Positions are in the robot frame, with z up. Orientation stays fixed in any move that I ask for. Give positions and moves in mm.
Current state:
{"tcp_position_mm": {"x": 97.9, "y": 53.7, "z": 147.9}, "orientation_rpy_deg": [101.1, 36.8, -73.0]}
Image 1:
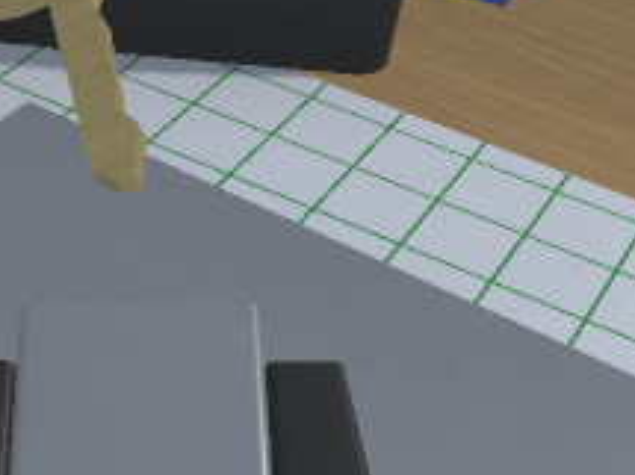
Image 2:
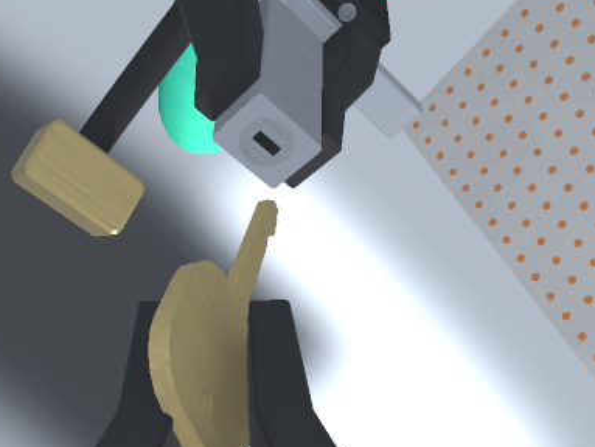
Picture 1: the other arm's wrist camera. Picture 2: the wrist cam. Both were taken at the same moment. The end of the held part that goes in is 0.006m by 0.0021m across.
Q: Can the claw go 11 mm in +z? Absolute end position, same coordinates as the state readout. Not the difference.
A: {"x": 97.9, "y": 53.7, "z": 158.9}
